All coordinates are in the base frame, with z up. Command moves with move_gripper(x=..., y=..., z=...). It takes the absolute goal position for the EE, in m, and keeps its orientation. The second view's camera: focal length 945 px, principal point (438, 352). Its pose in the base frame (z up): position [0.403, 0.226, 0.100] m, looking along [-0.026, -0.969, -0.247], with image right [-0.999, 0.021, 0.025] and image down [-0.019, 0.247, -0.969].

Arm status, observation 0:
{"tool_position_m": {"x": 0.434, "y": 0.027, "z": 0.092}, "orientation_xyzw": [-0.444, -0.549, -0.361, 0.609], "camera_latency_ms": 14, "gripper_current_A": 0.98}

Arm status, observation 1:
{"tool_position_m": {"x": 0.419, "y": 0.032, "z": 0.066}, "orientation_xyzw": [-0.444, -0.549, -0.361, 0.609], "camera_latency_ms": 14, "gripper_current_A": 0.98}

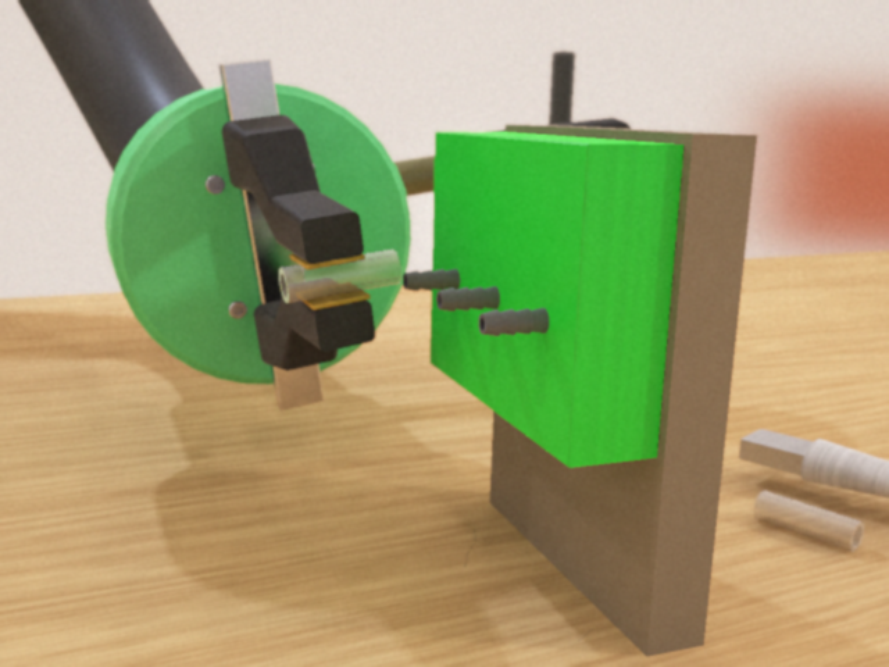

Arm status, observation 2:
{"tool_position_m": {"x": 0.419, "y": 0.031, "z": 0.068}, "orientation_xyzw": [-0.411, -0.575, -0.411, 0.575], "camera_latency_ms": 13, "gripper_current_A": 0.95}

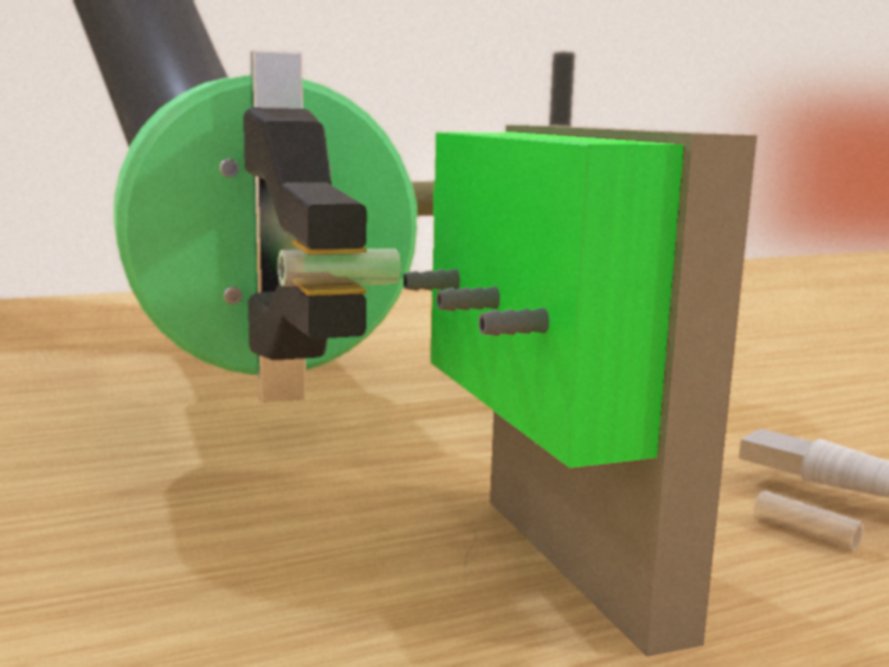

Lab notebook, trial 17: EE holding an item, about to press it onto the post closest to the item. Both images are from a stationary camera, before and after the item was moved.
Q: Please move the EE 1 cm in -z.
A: move_gripper(x=0.419, y=0.031, z=0.058)

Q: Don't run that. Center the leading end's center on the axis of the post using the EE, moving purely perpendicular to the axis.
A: move_gripper(x=0.419, y=0.031, z=0.065)

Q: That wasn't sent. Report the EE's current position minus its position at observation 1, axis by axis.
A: {"x": 0.000, "y": -0.001, "z": 0.002}
